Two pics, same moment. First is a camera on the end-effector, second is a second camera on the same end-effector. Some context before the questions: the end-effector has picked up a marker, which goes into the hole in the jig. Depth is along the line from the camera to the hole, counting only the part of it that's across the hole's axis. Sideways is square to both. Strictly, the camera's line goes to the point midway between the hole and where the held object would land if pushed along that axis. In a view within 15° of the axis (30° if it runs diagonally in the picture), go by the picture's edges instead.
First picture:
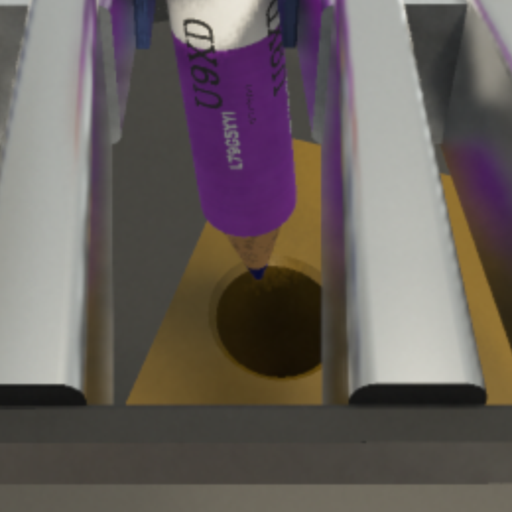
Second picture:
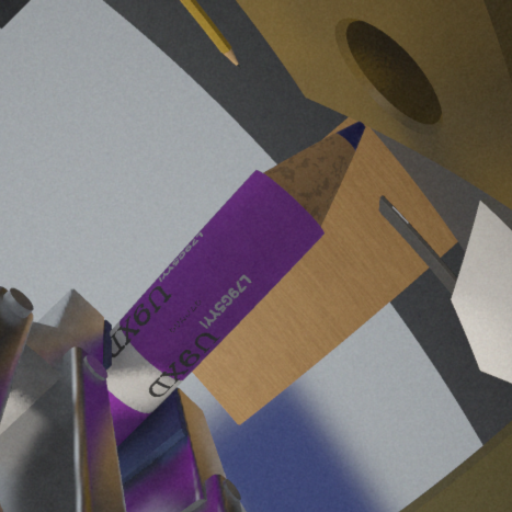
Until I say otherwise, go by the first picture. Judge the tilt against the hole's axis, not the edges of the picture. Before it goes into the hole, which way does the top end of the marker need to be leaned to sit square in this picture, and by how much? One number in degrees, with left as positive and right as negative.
-6.2°
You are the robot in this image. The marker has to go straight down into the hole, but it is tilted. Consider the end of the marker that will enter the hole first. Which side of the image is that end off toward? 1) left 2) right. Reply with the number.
2
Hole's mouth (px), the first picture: [276, 312]
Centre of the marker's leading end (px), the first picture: [258, 275]
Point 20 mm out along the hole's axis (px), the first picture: [280, 247]
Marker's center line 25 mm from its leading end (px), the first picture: [247, 186]
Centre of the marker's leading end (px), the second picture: [362, 124]
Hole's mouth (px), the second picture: [387, 77]
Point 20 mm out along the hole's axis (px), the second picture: [318, 136]
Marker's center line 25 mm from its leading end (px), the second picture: [280, 212]
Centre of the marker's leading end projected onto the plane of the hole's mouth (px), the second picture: [397, 94]
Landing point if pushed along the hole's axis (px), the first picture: [257, 309]
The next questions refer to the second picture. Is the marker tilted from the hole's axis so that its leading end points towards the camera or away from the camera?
Towards
